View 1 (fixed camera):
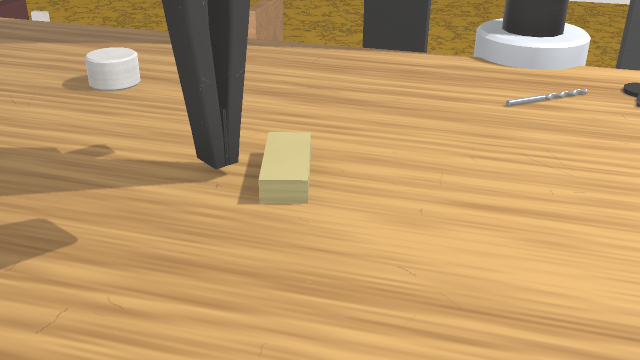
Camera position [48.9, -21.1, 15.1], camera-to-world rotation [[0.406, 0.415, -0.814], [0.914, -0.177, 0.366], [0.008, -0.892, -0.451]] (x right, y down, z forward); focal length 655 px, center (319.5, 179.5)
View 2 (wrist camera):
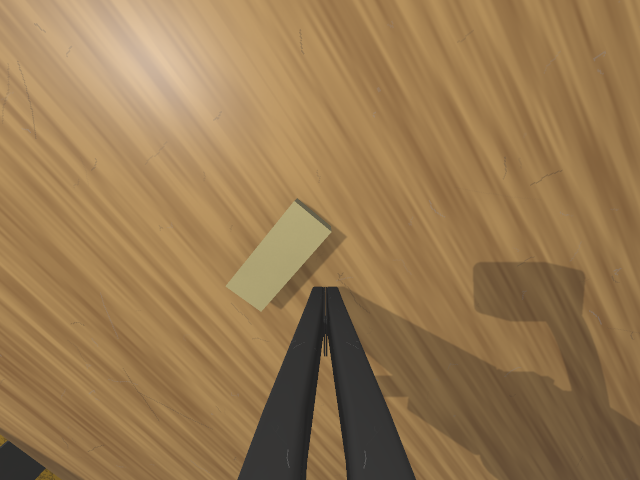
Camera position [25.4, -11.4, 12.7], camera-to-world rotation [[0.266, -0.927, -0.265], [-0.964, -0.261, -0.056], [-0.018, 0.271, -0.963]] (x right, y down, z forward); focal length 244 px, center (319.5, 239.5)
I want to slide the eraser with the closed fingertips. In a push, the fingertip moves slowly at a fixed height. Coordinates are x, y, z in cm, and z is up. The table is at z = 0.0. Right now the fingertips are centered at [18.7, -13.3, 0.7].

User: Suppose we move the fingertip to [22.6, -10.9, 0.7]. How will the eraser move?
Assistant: It slides, and turns counterclockwise by about 35° (seen from above).

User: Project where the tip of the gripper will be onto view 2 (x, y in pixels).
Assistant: [299, 223]

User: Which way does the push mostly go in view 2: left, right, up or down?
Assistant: up

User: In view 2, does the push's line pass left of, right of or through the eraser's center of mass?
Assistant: Right of it
